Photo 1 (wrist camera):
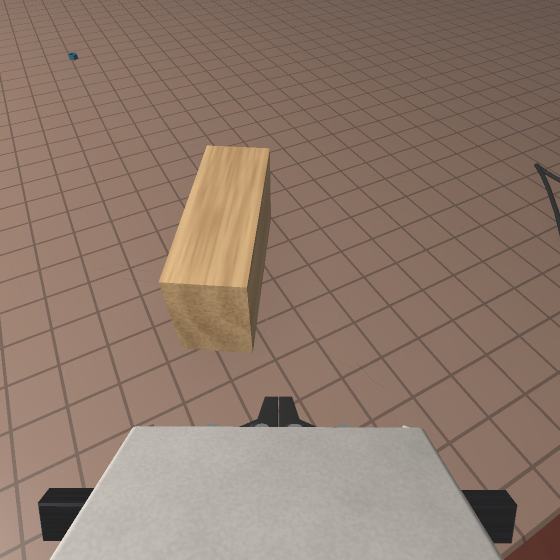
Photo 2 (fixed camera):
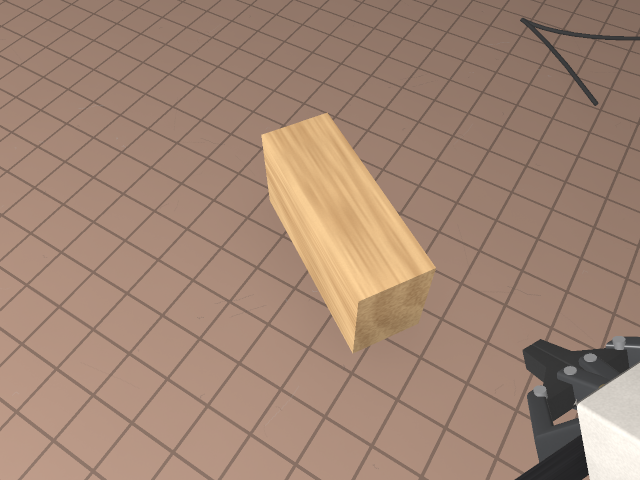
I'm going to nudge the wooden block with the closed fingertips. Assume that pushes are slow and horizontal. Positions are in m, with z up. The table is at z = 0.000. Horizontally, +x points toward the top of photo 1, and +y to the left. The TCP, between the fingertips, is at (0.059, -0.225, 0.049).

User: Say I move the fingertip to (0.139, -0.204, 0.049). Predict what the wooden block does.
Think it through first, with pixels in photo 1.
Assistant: The push goes from (278, 409) to (236, 254).
In photo 1, it goes mostly up.
The center of mass is at (228, 242). Projected to the push's height, it's at (224, 215).
The push's line passes through the center of mass.
Pushing up, through the center of mass, slides it with almost no turn.
Answer: It slides along with almost no turn.

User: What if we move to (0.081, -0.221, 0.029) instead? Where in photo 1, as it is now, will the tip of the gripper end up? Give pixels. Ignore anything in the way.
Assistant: (269, 380)

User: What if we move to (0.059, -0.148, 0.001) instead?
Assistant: (112, 451)

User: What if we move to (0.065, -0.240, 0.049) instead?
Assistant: (318, 395)

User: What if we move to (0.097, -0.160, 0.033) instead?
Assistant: (138, 344)

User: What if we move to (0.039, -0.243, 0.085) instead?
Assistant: (345, 429)

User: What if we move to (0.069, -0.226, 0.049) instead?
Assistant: (280, 384)
